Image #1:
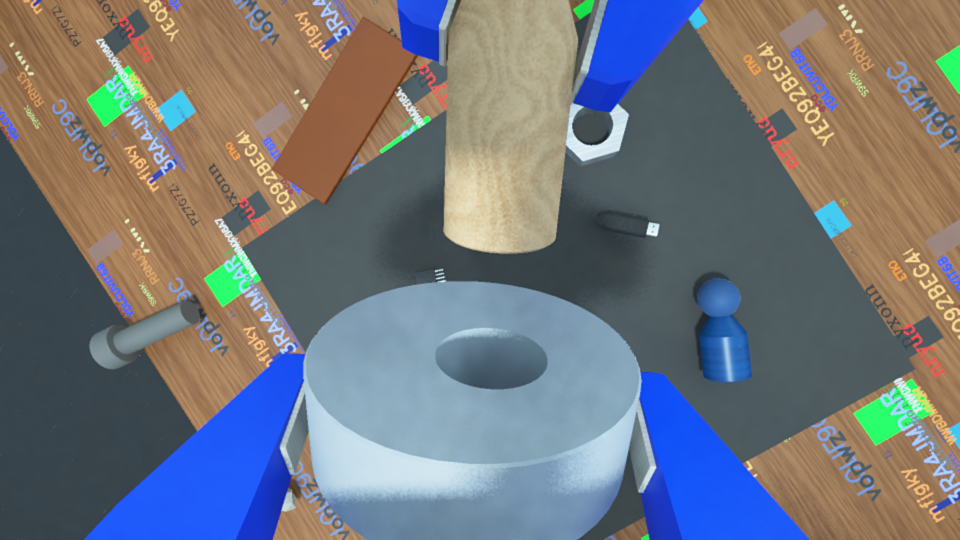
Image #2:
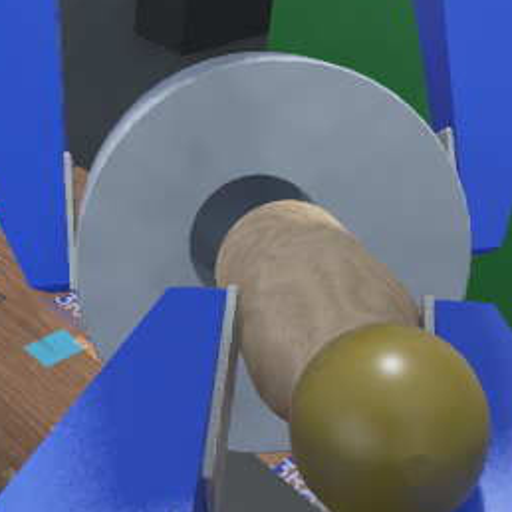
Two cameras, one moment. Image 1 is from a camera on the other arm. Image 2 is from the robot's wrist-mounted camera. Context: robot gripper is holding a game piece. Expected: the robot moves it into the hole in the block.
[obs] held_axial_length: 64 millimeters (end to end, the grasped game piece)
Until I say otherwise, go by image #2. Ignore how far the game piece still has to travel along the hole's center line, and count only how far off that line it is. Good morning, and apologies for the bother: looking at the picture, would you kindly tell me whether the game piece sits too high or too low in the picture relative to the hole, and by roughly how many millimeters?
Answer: Too high, by 2.4 mm
